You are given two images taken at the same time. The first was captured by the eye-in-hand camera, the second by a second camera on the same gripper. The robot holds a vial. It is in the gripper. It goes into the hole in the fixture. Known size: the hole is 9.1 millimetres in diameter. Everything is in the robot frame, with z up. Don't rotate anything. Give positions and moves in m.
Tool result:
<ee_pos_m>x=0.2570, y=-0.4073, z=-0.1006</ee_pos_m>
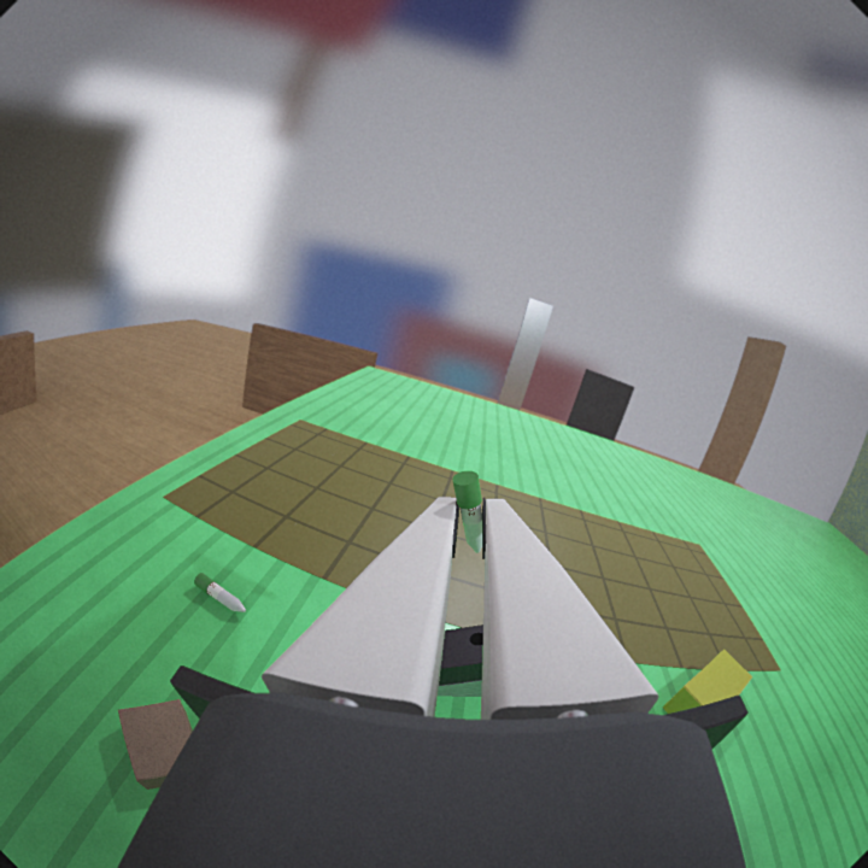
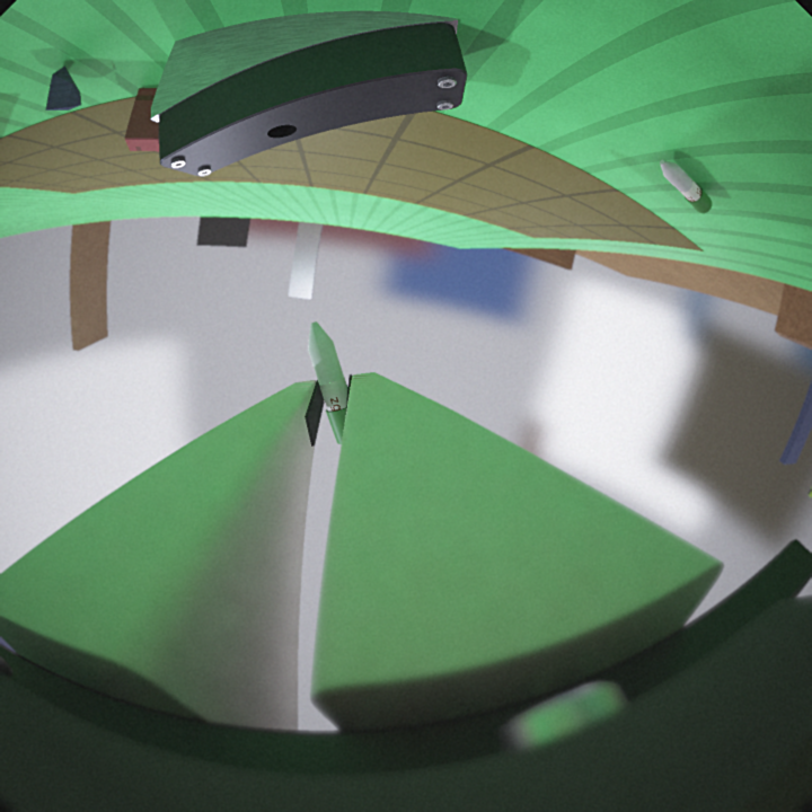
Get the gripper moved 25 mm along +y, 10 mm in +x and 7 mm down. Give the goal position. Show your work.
Now at x=0.2570, y=-0.4073, z=-0.1006
Move by x=0.0100, y=0.0250, z=-0.0070
x: 0.2570 + 0.0100 = 0.2670
y: -0.4073 + 0.0250 = -0.3823
z: -0.1006 - 0.0070 = -0.1076
Answer: x=0.2670, y=-0.3823, z=-0.1076
